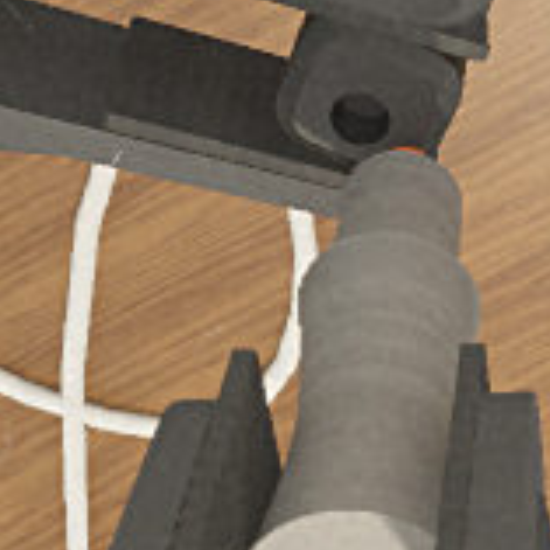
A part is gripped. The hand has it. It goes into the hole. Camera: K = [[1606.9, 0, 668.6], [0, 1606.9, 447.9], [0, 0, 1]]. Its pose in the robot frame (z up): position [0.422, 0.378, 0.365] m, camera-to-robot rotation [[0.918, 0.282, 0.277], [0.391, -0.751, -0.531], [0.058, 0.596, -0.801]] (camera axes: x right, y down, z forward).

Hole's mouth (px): (360, 119)
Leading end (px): (407, 170)
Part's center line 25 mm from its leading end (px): (390, 305)
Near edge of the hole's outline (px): (365, 93)
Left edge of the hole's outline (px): (330, 112)
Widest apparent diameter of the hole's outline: 61 px
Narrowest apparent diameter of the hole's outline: 52 px
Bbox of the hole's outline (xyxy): [330, 92, 390, 145]
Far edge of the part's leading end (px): (401, 193)
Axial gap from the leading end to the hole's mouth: 0.9 mm
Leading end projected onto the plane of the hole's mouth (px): (407, 166)
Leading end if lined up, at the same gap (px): (359, 123)

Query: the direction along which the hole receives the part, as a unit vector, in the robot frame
[0.00, 0.05, -1.00]

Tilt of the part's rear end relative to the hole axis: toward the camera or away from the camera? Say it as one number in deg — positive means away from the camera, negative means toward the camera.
0.4

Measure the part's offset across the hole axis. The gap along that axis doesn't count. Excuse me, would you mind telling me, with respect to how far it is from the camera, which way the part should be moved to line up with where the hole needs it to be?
Nearer the camera

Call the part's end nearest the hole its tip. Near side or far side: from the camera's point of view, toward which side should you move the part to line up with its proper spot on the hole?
Near side

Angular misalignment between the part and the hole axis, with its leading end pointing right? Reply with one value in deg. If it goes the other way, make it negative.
-1.7

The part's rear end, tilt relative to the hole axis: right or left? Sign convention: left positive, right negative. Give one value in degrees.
-1.7

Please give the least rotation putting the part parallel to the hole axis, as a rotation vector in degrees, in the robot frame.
[0, -2, 0]
